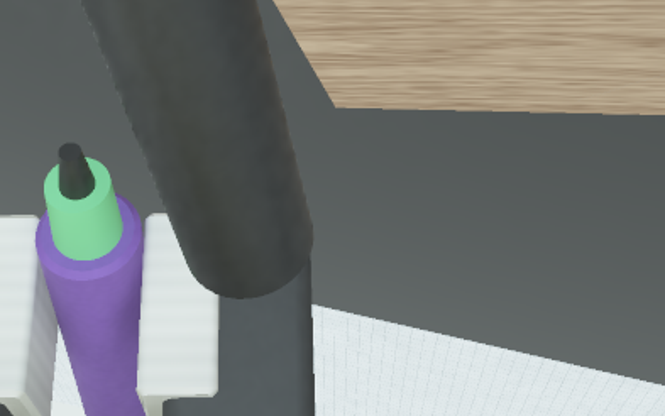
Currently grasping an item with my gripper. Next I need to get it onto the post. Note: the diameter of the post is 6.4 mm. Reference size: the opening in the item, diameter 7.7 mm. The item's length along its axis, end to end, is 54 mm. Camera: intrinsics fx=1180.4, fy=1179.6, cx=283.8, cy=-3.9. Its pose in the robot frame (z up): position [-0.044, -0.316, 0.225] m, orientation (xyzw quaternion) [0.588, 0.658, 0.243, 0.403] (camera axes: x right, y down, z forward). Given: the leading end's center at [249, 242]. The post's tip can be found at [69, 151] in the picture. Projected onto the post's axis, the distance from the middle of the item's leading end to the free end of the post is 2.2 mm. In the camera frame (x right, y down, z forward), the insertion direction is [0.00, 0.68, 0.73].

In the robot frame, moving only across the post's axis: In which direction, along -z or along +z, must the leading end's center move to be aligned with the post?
-z
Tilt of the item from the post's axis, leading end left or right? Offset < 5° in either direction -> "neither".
Right
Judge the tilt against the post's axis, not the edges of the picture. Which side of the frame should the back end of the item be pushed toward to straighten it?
Right
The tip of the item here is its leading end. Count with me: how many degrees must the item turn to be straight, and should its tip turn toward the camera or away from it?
3 degrees, away from the camera.
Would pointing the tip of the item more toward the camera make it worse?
Yes
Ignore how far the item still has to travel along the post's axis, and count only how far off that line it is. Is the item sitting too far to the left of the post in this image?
No
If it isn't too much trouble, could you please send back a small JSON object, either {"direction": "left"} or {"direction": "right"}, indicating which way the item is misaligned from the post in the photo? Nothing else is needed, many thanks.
{"direction": "right"}
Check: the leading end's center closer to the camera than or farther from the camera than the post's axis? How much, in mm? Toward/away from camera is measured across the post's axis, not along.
13 mm closer
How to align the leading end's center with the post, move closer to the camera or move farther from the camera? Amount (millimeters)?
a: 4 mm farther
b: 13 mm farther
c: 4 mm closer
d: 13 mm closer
b
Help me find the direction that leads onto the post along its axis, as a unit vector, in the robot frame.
[0.99, 0.02, 0.13]
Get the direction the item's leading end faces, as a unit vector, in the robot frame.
[0.98, 0.17, 0.11]
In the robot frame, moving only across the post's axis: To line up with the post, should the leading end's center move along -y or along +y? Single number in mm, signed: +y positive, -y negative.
-17
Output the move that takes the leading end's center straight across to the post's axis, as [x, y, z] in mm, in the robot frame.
[1.1, -17.2, -5.8]
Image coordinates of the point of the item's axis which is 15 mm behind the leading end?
[210, 122]
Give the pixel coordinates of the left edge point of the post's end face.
[58, 153]
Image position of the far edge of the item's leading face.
[238, 189]
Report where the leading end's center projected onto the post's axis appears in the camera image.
[66, 136]
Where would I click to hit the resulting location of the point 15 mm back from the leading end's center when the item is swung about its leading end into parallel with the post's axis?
[244, 123]
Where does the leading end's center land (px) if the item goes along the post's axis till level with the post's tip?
[250, 256]
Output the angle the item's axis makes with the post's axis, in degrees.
9
